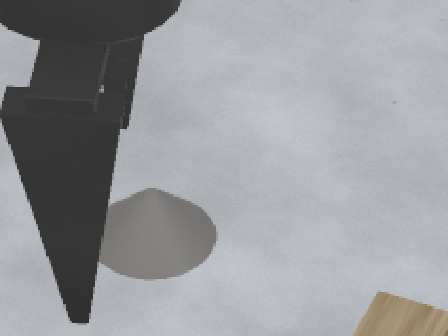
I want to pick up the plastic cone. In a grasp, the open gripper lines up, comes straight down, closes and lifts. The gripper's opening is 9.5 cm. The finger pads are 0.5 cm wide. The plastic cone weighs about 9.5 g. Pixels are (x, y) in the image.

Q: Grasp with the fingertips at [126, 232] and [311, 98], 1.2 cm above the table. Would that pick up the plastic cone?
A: No.
